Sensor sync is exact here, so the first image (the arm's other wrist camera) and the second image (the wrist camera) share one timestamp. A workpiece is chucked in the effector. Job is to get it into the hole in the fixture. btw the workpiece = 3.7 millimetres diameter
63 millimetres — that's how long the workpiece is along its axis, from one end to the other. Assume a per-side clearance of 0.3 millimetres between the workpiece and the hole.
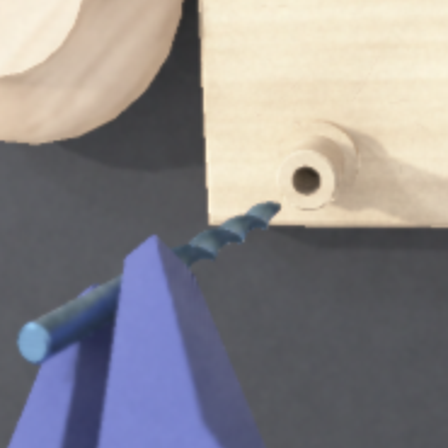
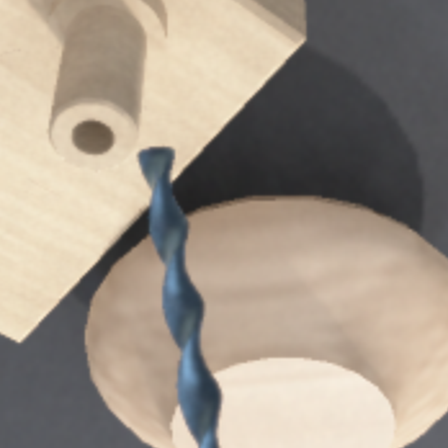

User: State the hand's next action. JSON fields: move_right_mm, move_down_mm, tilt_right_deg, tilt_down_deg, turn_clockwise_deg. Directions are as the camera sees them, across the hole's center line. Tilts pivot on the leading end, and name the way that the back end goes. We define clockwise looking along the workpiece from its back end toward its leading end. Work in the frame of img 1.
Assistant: {"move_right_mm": 4.8, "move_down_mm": -4.1, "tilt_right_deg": 13, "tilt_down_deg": -1, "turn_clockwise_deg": 0}
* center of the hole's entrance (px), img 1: (306, 180)
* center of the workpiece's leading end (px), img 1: (271, 211)
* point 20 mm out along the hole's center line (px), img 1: (290, 208)
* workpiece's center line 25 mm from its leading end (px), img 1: (200, 250)
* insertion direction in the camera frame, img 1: [0.26, 0.03, 0.97]
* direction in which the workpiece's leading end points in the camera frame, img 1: [0.46, 0.02, 0.89]
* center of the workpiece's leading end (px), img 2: (156, 152)
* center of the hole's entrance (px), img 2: (92, 137)
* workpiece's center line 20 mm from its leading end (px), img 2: (185, 317)
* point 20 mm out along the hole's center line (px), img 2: (72, 280)
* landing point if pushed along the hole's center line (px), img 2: (157, 137)
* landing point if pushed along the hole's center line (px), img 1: (273, 207)
